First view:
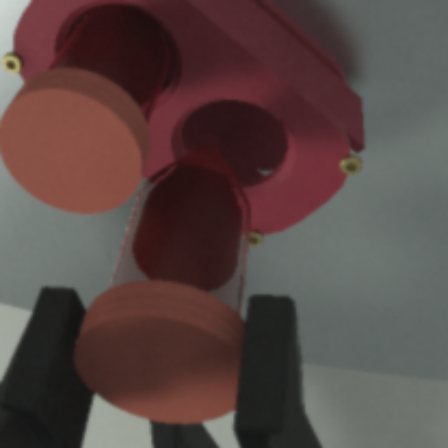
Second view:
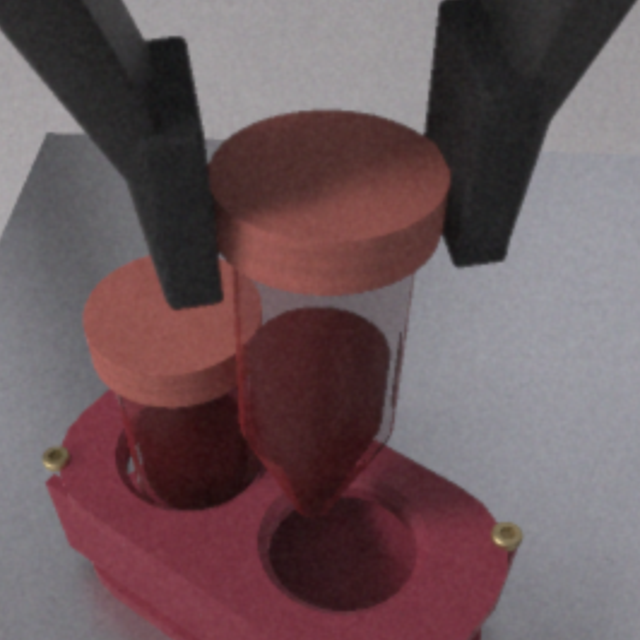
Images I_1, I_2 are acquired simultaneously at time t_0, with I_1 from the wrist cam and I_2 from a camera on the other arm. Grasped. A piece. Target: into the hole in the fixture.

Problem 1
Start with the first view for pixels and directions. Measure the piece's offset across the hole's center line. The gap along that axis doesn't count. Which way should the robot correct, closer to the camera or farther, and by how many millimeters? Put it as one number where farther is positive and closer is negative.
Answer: +2.7 mm
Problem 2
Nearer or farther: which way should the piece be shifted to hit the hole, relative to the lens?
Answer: Farther
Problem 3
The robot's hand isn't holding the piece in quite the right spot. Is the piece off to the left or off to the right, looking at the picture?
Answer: It's off to the left.
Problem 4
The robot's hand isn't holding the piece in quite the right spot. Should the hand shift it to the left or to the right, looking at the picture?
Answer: It should shift it to the right.
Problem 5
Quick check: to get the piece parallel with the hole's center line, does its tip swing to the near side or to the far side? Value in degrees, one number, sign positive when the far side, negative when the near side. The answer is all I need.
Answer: -4
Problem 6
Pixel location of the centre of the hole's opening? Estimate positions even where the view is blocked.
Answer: [232, 150]
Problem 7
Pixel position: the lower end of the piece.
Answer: [206, 153]
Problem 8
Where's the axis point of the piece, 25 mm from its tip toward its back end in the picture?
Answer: [192, 216]
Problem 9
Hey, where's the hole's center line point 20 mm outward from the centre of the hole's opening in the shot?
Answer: [222, 200]
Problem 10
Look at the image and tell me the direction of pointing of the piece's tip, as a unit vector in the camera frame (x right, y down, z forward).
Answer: [-0.05, -0.58, 0.81]
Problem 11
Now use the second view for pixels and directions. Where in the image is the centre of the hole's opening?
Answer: [342, 540]
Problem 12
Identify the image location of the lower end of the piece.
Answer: [312, 504]
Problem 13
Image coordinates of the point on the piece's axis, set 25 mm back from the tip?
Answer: [316, 410]
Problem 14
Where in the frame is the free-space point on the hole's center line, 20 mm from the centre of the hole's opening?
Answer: [347, 477]
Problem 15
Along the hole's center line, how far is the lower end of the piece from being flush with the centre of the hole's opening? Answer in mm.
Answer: 7.1 mm
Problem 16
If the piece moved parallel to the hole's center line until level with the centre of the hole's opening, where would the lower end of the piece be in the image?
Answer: [312, 525]
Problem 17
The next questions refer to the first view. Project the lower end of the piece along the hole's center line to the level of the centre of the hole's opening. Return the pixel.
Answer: [211, 137]
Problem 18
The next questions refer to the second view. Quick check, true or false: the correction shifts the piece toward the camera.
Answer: True
